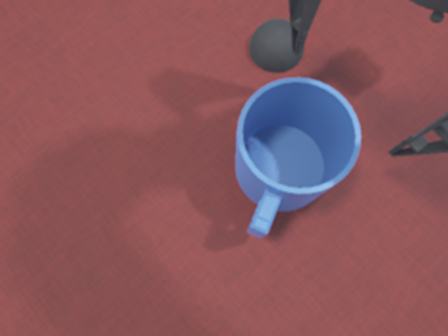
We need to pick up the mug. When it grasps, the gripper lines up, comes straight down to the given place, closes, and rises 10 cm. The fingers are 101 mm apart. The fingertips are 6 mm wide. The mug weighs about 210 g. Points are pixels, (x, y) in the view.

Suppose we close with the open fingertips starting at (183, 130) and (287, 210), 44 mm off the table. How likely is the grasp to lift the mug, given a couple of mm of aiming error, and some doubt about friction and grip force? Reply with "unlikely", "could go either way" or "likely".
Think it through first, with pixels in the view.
Way in: clear.
The fingers overlap it by 37 mm from their tips.
Width at the pads: 12 mm
Once gripped, the pads press on it head-on.
Weight: about 210 g
Center of mass: (284, 161), 33 mm horizontally from the middle of where it's gripped
The pads can hold that.
Answer: likely
